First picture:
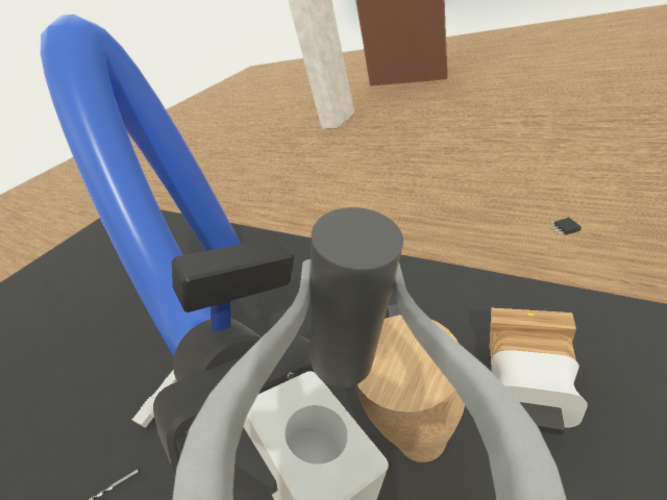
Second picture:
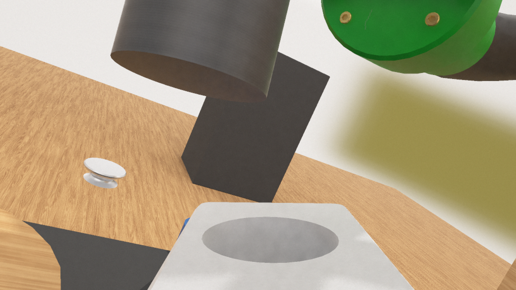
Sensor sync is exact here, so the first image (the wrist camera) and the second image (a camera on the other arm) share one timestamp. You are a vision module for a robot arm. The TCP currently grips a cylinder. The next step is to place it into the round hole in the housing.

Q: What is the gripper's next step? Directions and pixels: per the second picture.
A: Tilt the cylinder's tail end 13° left and 9° to the near side, pivoting on its tip. Move the cylinder 16.3 mm right and 7.7 mm to the far side. Then slide it straight in.
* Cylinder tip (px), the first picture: (341, 357)
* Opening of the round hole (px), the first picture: (316, 432)
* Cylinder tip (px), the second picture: (190, 80)
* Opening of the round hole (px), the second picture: (270, 236)
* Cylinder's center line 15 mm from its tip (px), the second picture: (209, 5)
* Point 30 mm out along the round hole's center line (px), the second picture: (272, 99)
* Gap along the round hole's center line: 33.3 mm
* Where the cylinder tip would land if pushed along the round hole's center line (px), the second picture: (191, 249)
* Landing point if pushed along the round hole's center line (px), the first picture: (332, 404)
